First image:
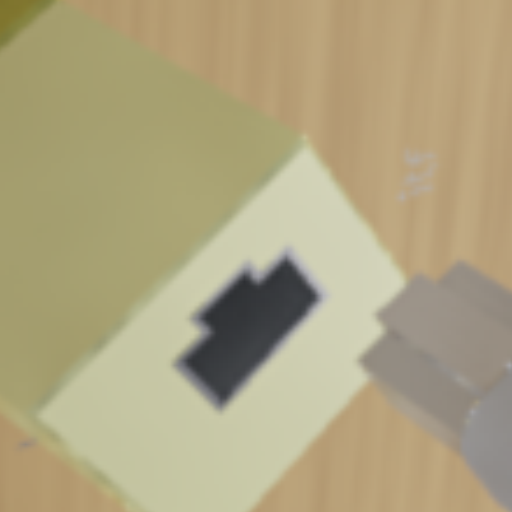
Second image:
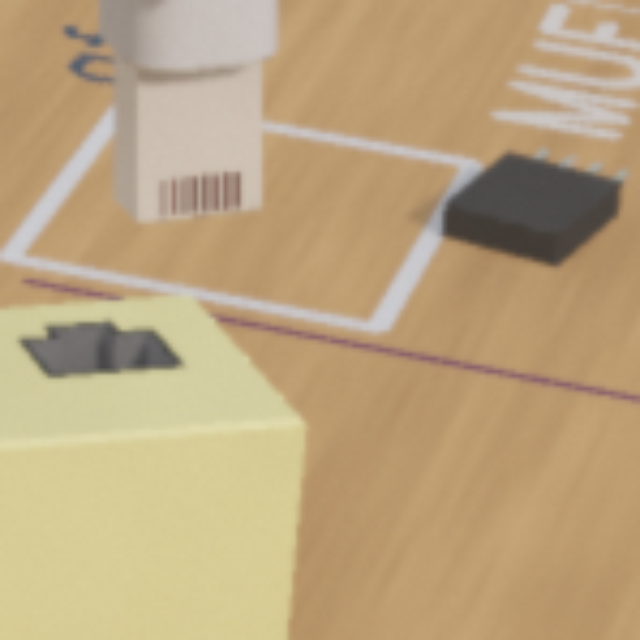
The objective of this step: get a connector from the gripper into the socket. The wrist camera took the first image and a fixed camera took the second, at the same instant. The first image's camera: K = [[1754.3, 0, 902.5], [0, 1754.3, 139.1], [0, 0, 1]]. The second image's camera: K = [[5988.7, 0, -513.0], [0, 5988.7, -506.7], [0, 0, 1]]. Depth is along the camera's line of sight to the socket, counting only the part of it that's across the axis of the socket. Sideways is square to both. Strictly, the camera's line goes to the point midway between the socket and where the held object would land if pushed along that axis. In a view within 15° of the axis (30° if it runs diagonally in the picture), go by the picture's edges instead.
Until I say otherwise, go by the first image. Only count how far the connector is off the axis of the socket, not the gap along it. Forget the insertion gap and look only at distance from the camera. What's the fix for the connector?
Move it toward the camera.

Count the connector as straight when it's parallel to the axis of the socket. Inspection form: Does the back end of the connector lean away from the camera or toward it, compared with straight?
The back end leans 4° toward the camera.

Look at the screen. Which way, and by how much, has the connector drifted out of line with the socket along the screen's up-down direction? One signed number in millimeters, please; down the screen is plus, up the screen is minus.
-7.1 mm

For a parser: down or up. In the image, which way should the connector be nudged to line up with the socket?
down
